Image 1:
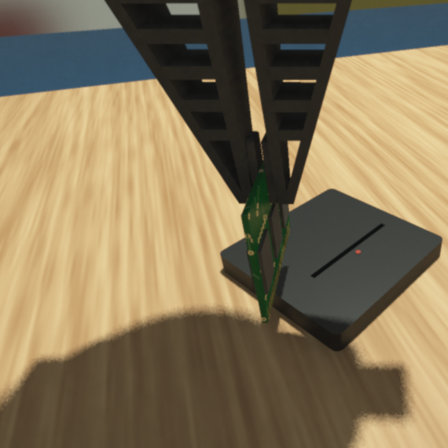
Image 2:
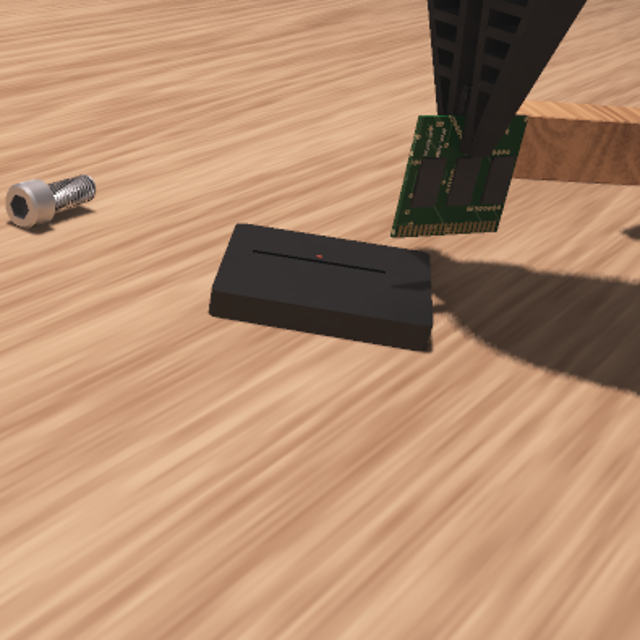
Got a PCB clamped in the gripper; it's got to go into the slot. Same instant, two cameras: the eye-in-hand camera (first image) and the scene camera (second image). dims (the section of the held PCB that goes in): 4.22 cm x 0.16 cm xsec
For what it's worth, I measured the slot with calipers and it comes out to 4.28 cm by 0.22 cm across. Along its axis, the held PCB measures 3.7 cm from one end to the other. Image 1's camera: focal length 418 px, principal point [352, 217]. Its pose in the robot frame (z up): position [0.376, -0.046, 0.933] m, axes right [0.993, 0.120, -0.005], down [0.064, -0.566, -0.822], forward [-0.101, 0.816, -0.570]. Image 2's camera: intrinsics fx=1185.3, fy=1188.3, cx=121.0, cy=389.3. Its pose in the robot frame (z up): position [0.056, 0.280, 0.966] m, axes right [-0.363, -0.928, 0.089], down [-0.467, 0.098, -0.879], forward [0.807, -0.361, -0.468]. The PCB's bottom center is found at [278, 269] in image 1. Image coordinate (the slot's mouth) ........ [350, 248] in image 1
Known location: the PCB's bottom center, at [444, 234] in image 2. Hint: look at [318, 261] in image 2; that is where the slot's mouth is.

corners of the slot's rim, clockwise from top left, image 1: [310, 275], [381, 223], [385, 225], [314, 278]
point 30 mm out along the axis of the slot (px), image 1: [349, 182]
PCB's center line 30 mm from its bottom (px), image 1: [266, 190]
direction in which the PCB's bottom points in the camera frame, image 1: [0.00, 0.80, 0.60]
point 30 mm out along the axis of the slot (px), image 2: [334, 171]
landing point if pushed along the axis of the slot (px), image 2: [434, 278]
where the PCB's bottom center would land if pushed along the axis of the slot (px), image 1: [283, 303]
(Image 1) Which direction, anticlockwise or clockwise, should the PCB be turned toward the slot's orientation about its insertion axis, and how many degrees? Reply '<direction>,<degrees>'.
clockwise,39
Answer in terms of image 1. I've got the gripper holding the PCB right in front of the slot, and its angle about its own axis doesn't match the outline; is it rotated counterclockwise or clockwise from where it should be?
It's rotated 39° counterclockwise from where it should be.
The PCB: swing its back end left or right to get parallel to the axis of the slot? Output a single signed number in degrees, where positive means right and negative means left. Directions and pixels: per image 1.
0
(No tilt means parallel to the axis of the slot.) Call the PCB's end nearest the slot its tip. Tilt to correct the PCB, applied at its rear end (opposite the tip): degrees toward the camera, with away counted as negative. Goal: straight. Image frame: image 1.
-2°
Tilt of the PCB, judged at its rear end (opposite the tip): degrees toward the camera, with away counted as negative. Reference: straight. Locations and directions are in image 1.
2°
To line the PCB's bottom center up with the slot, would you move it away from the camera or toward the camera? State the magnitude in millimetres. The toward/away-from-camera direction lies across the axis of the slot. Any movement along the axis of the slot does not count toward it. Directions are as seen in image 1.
away, 26.3 mm
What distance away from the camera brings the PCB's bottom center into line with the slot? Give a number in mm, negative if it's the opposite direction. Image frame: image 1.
+26.3
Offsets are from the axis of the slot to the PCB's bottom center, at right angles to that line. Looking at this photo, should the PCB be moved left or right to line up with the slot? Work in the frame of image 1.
It should be moved right.
